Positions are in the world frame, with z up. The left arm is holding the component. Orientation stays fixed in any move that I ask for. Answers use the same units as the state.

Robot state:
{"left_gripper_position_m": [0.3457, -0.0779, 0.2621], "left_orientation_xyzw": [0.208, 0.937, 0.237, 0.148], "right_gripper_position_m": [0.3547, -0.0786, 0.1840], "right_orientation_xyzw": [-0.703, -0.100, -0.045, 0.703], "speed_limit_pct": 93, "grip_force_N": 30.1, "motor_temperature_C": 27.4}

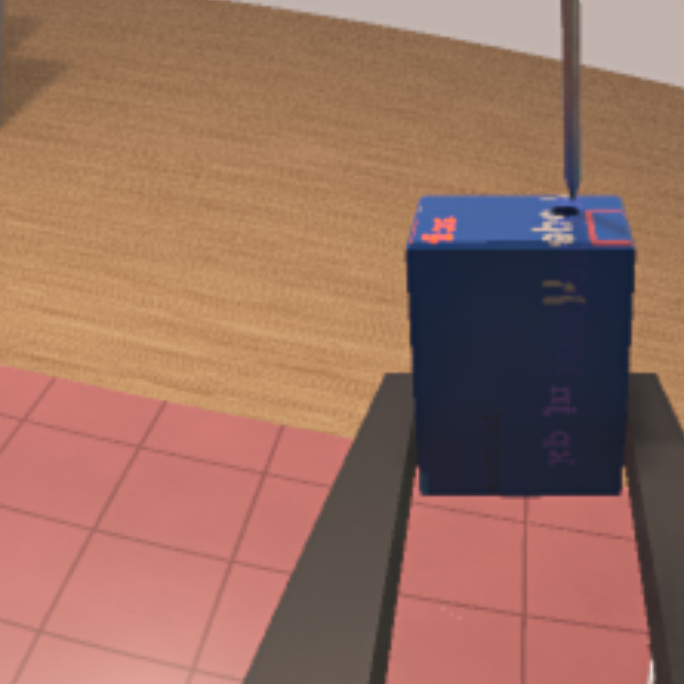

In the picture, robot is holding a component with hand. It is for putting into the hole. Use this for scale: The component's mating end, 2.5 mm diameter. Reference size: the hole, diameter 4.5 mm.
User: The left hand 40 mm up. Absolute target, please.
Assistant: [0.3457, -0.0779, 0.3021]
